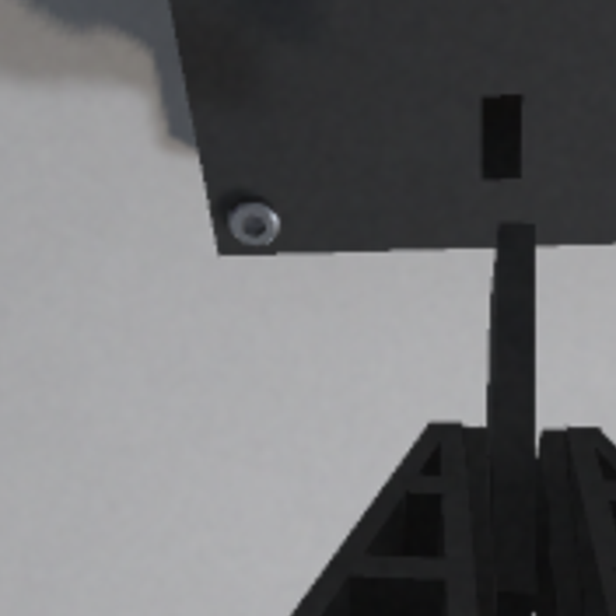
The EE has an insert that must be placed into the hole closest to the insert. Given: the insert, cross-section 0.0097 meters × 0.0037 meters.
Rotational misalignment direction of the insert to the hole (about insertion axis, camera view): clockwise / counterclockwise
clockwise
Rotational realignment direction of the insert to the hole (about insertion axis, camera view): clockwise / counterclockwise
counterclockwise
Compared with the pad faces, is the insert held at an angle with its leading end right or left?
right
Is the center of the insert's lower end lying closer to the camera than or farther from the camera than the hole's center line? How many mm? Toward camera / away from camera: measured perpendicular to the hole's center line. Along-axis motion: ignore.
farther, 0.2 mm
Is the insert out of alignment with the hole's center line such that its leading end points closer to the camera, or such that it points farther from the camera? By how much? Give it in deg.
closer, 1.2°
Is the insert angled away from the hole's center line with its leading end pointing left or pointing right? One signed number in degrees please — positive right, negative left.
1.9
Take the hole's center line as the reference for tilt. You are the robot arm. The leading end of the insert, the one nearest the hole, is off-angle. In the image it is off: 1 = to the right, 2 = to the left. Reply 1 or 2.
1
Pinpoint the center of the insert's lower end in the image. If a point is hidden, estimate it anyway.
[512, 262]
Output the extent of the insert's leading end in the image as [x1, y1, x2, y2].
[490, 221, 535, 300]
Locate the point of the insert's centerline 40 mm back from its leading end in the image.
[507, 557]
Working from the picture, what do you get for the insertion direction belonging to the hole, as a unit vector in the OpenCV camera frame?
[0.05, -0.77, 0.64]
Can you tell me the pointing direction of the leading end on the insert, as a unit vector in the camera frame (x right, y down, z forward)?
[0.08, -0.78, 0.62]
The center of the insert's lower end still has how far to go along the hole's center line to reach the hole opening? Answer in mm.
23.7 mm
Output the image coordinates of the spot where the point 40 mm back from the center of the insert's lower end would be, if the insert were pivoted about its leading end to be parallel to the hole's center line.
[523, 550]
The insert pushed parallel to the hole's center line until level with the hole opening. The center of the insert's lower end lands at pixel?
[507, 139]
